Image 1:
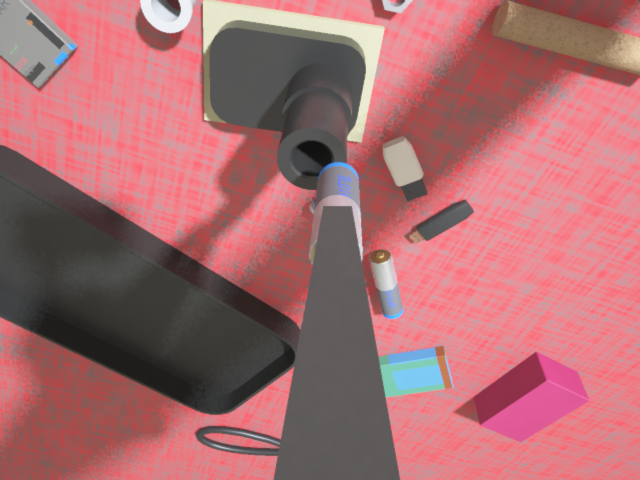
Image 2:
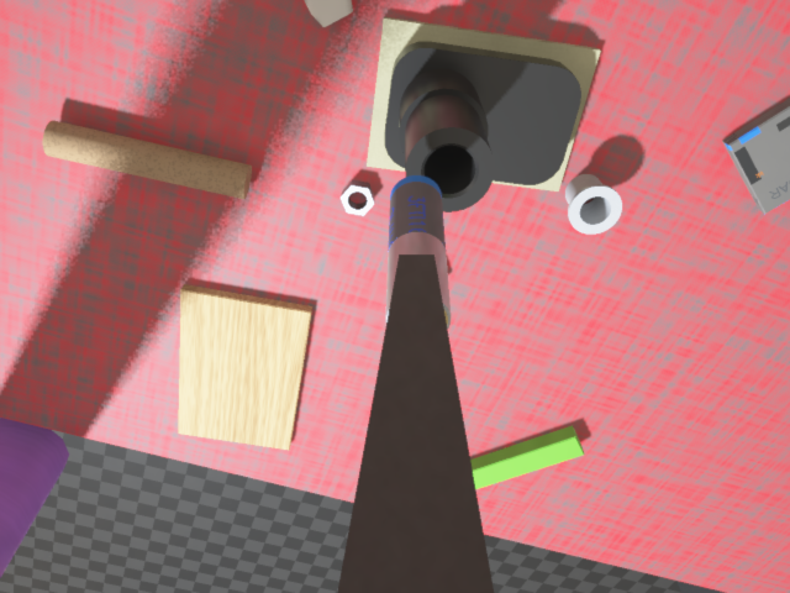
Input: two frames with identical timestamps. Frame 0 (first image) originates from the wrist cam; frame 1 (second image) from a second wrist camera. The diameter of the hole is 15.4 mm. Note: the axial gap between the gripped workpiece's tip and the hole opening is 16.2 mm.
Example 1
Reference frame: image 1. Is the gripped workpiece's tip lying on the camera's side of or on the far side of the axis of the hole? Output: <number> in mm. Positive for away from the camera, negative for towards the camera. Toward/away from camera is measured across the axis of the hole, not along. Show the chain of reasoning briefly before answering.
Image 1: leading end at (338, 181), hole at (311, 160)
Image 2: leading end at (415, 197), hole at (449, 171)
Let g be the gap along the axis, d the offset away from image 1's camera, and s the offset to the right in image 1
s ≈ 10.3 mm
In image 1 it looks 5.9 mm out along the axis: 0.49 g + 0.87 d - 0.05 s = 5.9
In image 2 it looks 5.2 mm out along the axis: 0.37 g - 0.89 d - 0.25 s = 5.2
Solving: g = 16.5 mm, d = -1.9 mm
Answer: -1.9

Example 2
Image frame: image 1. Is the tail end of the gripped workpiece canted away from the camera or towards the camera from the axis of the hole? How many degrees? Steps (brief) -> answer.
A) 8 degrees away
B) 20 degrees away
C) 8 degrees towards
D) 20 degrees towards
If it were straight, the gripped workpiece would be seen about 32° from end-on
It's seen about 24° from end-on
Its tail end leans 32 - 24 = 8° towards the camera, so its leading end points away from the camera
Answer: C
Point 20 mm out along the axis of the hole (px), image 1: (308, 188)
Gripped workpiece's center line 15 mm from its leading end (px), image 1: (337, 199)
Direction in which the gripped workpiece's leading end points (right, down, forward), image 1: [0.04, -0.50, 0.86]
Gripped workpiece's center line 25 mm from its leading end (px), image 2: (417, 251)
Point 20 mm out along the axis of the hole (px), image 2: (454, 199)
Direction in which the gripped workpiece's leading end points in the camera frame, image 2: [0.01, -0.66, 0.75]
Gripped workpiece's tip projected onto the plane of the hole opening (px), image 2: (414, 175)
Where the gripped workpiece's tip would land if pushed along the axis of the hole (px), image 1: (339, 158)

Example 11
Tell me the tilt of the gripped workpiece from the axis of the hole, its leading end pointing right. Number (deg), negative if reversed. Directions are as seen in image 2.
1
